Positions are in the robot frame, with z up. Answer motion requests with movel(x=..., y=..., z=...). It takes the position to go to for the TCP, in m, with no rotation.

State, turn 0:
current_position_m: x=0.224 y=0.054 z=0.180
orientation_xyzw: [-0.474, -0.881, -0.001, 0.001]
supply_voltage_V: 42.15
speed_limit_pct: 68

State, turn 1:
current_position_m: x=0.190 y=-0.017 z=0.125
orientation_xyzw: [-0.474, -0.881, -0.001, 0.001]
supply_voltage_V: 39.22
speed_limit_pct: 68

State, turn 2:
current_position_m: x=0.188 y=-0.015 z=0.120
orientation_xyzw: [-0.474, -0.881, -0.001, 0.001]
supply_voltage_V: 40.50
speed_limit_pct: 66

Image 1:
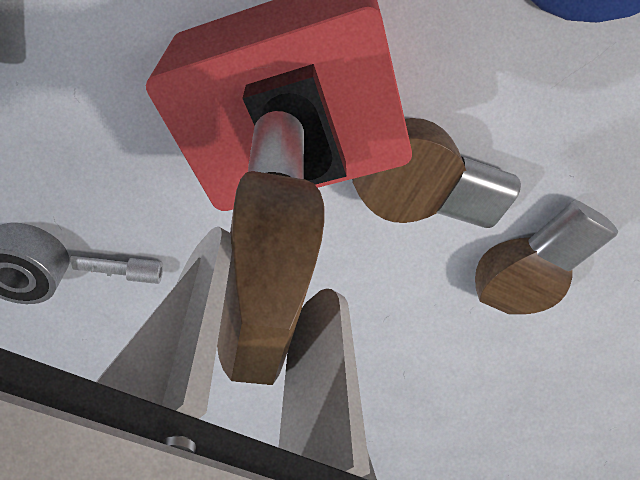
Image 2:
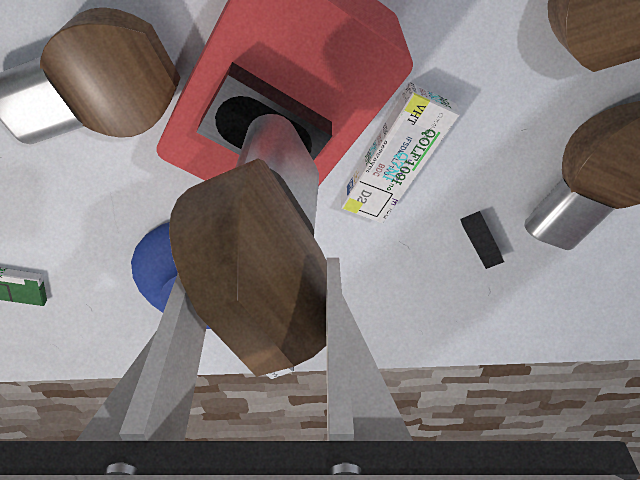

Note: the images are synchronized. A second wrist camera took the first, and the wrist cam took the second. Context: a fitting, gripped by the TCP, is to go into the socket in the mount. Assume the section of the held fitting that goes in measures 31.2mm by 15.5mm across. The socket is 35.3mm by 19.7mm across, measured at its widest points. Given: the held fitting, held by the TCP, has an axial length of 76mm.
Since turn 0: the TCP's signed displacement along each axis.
x=-0.036 y=-0.069 z=-0.060
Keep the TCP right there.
movel(x=0.188, y=-0.015, z=0.120)
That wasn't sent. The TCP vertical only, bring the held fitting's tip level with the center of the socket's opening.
movel(x=0.188, y=-0.015, z=0.106)
